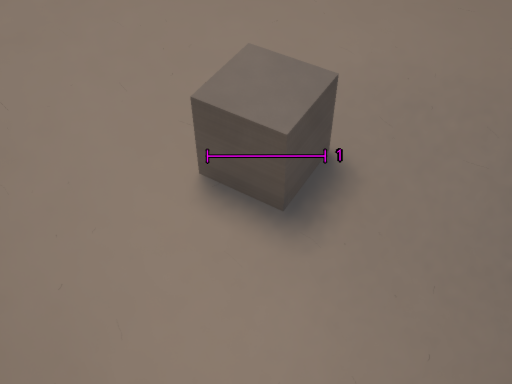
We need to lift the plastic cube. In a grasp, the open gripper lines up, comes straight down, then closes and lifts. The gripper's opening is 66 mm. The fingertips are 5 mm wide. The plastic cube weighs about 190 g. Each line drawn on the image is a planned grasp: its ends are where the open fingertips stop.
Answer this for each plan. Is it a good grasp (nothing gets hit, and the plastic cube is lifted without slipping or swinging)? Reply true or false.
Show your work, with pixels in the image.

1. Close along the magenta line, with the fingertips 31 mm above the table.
Open fingertips: (207, 156) and (325, 155)
Way in: clear.
The fingers overlap it by 29 mm from their tips.
They meet a corner or a slope.
That's too steep for friction to hold.
Answer: false
